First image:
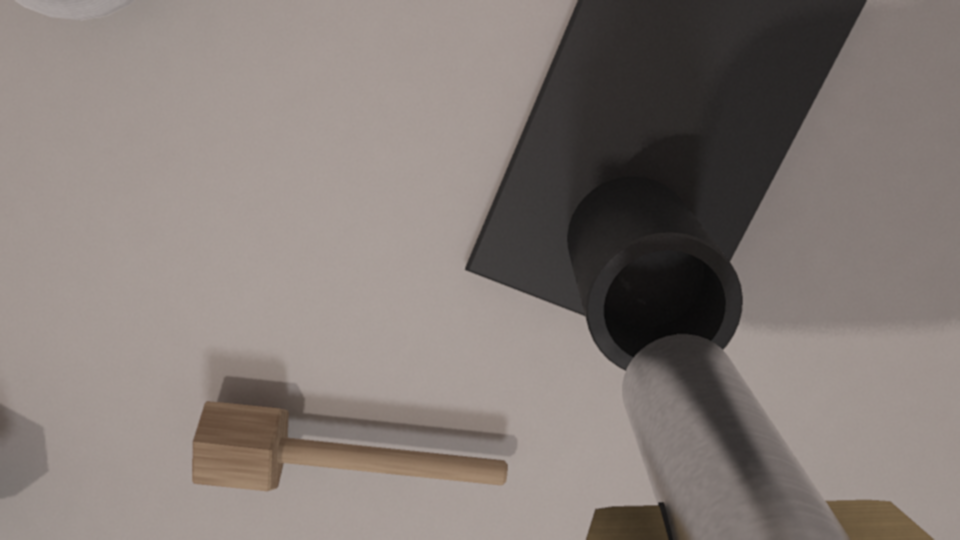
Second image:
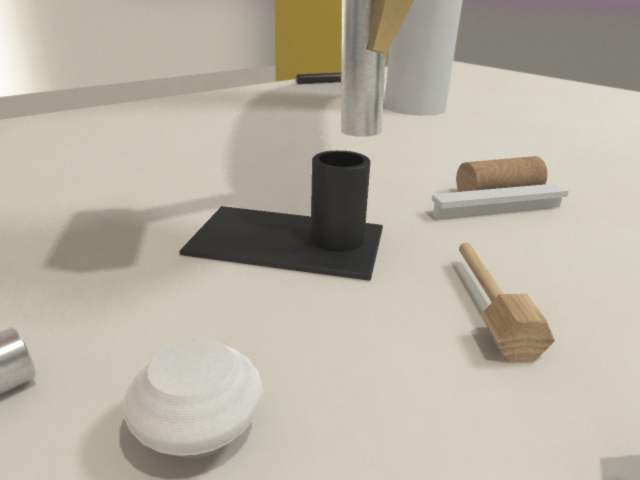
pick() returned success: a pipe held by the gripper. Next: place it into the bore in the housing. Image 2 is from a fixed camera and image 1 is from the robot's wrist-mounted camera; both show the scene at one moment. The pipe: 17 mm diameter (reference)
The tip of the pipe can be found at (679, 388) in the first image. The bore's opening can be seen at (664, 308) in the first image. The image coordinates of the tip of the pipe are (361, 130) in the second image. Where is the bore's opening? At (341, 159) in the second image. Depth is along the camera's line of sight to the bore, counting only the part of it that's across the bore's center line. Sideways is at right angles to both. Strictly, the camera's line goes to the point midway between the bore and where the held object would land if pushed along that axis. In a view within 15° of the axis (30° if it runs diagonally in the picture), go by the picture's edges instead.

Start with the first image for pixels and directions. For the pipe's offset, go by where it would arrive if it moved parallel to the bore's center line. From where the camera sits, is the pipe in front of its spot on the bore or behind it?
behind
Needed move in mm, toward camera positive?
7 mm
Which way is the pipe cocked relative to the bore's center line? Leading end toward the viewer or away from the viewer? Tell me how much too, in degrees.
away, 2°
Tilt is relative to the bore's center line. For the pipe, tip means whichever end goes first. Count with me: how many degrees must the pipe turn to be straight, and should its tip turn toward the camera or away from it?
2 degrees, toward the camera.
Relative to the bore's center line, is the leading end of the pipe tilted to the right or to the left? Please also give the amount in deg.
left, 1°
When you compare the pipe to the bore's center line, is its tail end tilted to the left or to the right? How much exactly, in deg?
right, 1°
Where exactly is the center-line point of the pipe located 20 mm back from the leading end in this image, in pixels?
(711, 454)
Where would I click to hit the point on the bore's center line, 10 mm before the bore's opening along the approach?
(676, 333)
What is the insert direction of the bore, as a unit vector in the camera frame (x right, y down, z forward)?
[0.01, -0.33, 0.94]
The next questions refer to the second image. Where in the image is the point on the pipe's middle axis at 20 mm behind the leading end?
(362, 81)
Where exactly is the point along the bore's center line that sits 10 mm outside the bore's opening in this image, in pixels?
(342, 135)
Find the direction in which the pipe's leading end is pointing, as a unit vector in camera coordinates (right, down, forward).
[0.01, 0.88, 0.47]
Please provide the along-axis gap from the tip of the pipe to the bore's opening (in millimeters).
12 mm
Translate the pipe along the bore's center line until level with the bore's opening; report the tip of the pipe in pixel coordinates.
(359, 158)
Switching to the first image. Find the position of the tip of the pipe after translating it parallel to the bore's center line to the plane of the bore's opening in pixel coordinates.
(665, 355)
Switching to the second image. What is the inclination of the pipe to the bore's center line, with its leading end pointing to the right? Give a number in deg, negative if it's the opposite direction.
+2
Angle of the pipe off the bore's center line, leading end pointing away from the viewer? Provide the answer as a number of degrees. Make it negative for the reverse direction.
0
